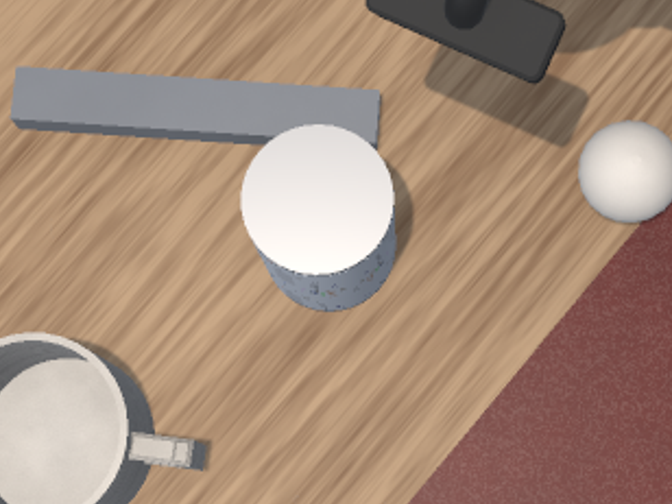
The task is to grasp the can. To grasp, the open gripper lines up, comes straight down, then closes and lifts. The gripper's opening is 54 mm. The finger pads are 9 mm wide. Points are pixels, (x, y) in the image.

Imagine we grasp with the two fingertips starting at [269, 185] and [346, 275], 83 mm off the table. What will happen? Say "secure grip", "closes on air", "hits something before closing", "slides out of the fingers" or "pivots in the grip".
hits something before closing
